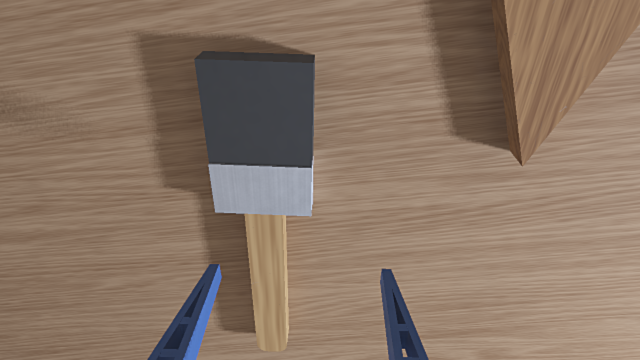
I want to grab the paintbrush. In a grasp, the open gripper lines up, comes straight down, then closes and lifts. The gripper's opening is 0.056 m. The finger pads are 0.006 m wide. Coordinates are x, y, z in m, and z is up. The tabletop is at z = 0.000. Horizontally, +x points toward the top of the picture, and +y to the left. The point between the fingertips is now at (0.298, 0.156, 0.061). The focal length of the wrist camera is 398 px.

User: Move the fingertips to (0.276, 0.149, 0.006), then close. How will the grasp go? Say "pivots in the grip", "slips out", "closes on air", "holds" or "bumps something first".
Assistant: bumps something first

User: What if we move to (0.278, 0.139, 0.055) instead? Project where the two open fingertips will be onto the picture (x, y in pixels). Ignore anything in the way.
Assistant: (274, 298) and (419, 302)

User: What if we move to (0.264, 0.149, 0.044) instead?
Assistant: (254, 299) and (385, 302)
